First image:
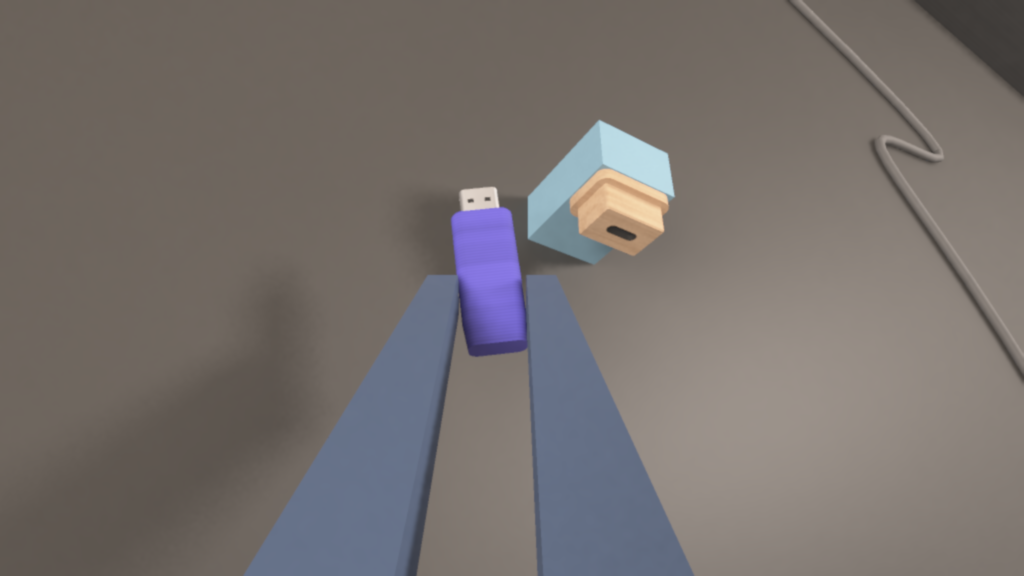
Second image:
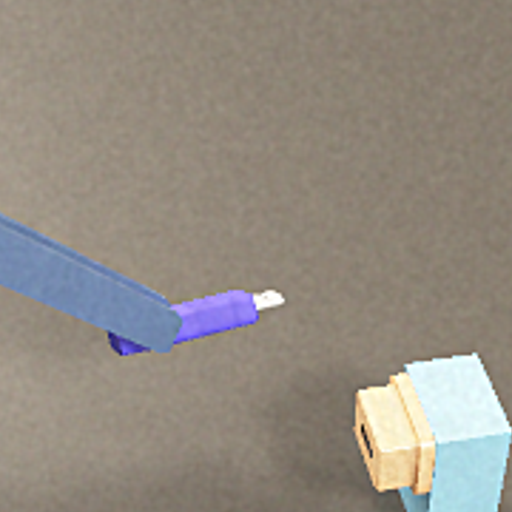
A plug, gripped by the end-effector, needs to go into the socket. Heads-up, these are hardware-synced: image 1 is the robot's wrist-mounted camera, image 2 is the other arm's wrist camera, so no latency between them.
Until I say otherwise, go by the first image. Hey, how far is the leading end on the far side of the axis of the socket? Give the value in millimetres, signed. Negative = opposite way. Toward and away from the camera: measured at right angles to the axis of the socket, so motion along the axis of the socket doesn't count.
-27.8
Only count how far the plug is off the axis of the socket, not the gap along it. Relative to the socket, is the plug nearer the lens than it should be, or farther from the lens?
Nearer
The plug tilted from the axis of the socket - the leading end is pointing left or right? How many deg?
Left, 8°
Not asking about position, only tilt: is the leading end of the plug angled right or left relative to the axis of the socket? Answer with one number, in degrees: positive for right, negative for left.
-8
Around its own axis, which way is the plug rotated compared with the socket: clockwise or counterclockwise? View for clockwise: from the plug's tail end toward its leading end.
Counterclockwise
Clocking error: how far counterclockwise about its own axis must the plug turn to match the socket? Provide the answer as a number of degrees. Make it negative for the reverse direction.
-31
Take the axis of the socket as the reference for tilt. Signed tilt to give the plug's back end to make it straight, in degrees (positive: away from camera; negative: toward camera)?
-6°
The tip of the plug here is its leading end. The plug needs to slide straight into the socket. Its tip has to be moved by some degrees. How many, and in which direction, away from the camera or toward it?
6 degrees, away from the camera.
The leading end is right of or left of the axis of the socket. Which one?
Left
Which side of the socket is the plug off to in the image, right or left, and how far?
Left, 33.5 mm
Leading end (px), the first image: [477, 191]
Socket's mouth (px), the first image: [621, 233]
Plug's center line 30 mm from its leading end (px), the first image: [493, 311]
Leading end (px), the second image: [277, 297]
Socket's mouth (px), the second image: [366, 440]
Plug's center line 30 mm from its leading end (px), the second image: [149, 331]
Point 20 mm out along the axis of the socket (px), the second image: [272, 455]
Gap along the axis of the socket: 9.1 mm
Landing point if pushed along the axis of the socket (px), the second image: [317, 292]
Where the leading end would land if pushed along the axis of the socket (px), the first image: [479, 161]
